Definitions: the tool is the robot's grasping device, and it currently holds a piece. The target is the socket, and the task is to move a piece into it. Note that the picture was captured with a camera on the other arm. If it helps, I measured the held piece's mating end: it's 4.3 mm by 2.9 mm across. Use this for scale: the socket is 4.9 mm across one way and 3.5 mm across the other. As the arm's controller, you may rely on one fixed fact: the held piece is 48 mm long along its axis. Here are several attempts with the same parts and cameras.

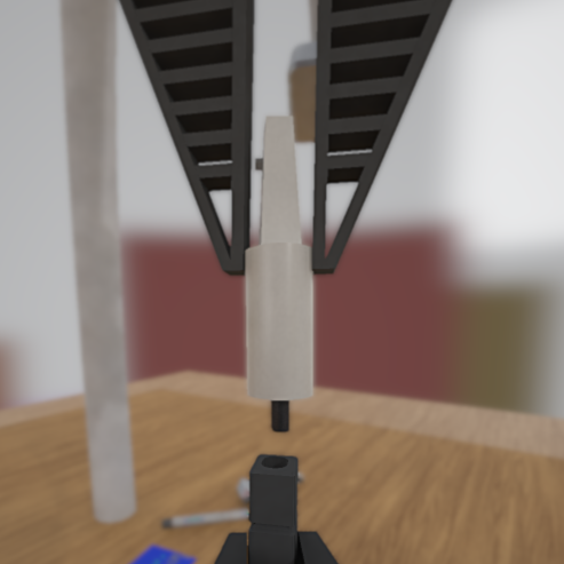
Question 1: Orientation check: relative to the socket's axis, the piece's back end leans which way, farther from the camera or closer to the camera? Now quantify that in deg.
1° closer

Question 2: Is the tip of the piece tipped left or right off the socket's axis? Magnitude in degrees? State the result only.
1° right

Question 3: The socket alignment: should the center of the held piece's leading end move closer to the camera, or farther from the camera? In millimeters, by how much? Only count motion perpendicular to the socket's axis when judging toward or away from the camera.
9.8 mm closer

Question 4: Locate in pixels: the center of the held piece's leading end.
(280, 429)

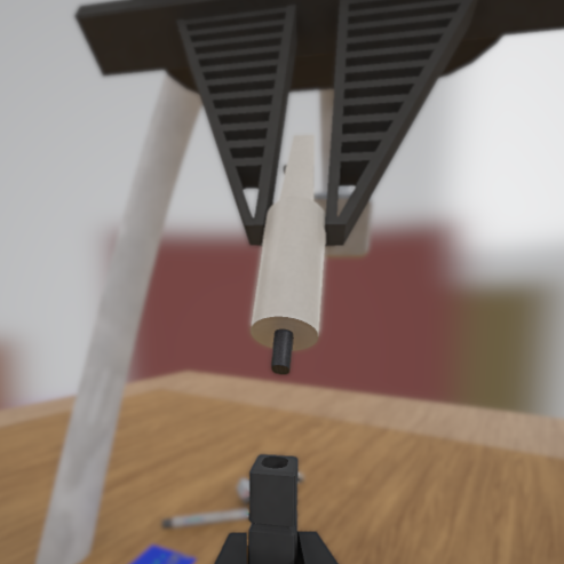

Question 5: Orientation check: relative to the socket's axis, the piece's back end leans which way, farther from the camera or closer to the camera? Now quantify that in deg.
26° farther

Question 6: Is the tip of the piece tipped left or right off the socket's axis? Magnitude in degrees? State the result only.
5° left

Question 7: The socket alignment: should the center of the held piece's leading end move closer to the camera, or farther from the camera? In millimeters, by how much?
5.5 mm closer

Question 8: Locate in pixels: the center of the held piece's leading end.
(280, 370)

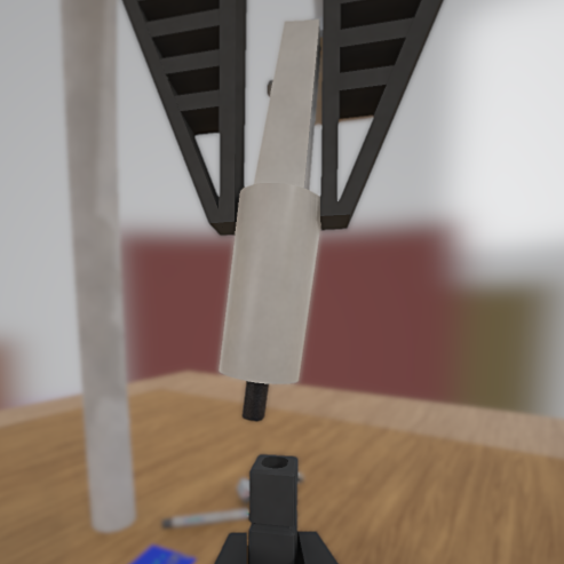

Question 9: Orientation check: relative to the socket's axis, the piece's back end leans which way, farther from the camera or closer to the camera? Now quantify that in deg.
3° closer

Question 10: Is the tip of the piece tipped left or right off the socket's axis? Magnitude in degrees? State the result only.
7° left

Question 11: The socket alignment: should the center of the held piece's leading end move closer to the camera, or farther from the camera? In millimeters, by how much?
0.4 mm farther

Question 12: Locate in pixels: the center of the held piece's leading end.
(253, 417)

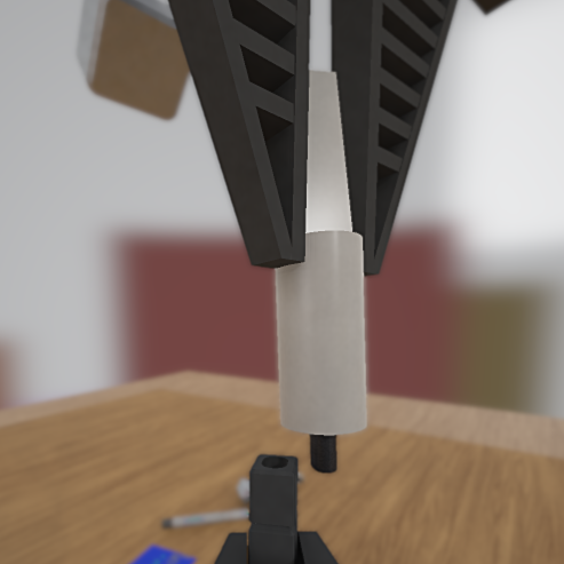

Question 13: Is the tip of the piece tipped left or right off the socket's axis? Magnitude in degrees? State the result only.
2° right

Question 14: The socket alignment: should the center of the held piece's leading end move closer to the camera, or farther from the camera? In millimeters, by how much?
1.9 mm farther

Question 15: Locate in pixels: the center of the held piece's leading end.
(323, 467)

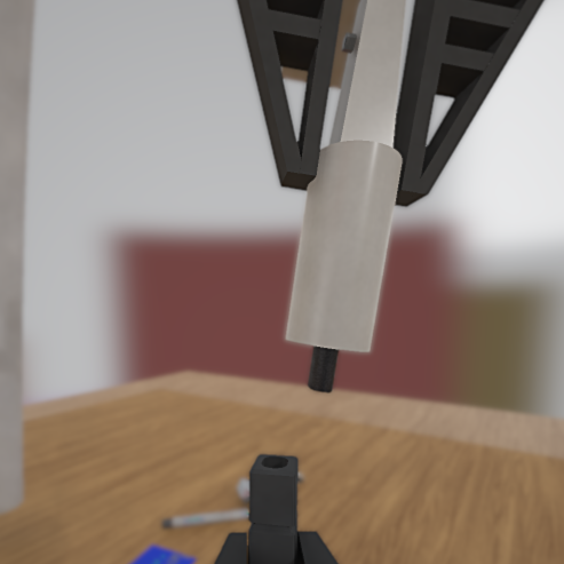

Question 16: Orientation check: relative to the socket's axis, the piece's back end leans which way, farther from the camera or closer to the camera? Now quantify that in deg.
2° closer

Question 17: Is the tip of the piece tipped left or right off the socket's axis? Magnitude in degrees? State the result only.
8° left

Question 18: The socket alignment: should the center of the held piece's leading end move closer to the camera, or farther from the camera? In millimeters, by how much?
1.0 mm farther

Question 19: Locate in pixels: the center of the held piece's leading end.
(319, 389)

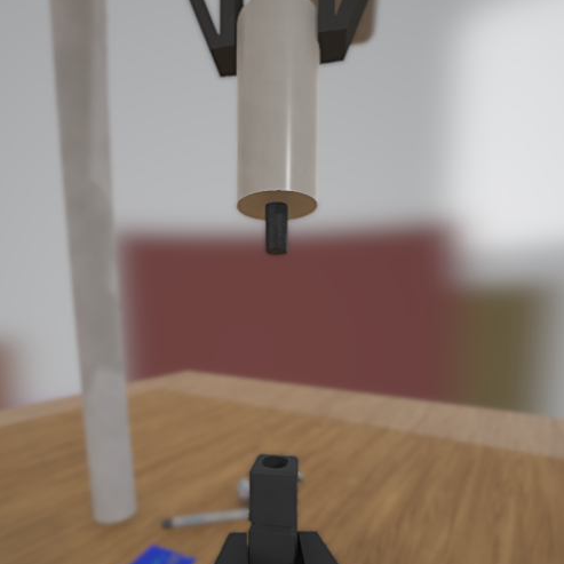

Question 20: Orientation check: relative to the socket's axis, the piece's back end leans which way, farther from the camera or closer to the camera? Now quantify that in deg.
0°

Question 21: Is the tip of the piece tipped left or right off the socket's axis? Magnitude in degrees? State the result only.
0°

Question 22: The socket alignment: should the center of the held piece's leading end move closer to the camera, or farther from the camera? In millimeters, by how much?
0.0 mm

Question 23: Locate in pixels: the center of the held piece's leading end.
(276, 252)

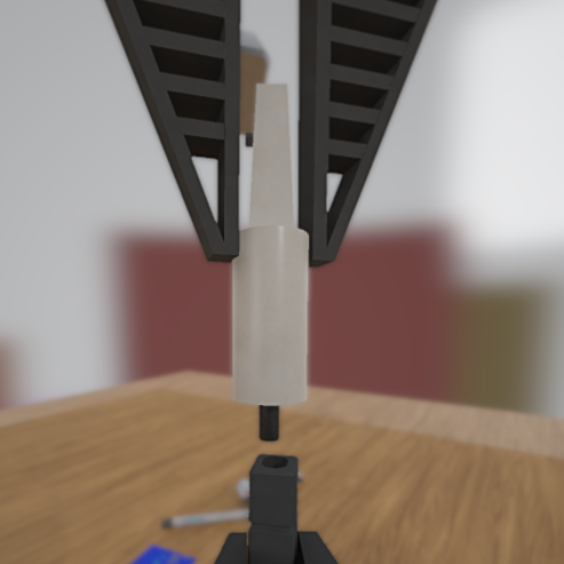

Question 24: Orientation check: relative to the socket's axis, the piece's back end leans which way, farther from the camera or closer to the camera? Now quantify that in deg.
0°

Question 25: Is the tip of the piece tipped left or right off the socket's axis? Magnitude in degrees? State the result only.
0°

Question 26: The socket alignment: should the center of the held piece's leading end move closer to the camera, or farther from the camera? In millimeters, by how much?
3.0 mm closer

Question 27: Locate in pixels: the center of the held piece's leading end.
(268, 438)

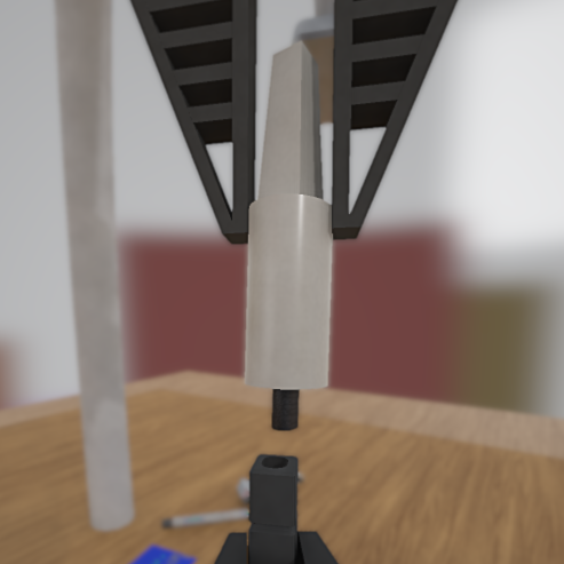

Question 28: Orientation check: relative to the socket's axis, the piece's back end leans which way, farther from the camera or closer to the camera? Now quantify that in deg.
1° farther

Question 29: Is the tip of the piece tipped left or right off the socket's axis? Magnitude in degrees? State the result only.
1° left

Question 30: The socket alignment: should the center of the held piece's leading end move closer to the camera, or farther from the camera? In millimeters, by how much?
1.0 mm farther

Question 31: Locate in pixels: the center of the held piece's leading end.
(284, 428)
